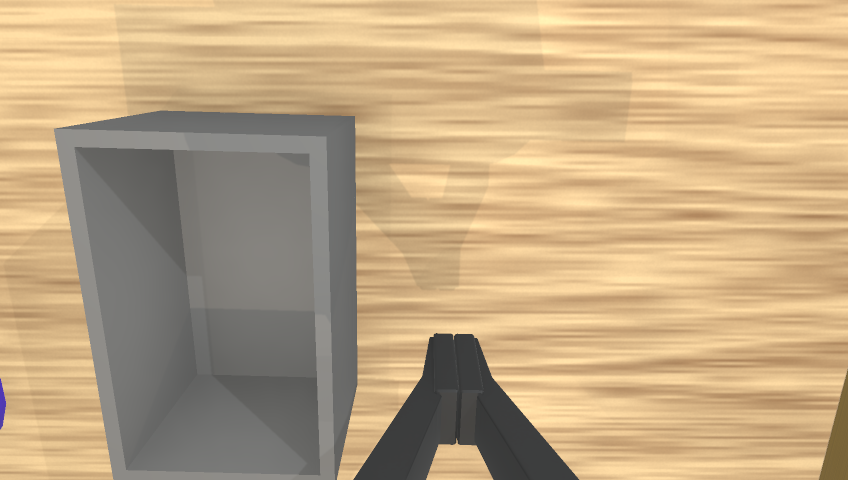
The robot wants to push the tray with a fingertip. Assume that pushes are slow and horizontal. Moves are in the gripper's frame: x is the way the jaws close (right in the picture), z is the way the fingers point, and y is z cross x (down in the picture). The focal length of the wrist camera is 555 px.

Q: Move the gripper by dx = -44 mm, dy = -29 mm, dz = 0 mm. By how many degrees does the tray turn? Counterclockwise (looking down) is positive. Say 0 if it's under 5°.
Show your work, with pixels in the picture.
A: The push goes from (452, 356) to (301, 261).
In the picture, it goes mostly left.
The center of mass is at (247, 281). Projected to the push's height, it's at (237, 292).
The push's line passes above the center of mass.
Pushing left, above the center of mass, turns it counterclockwise.
Answer: 11
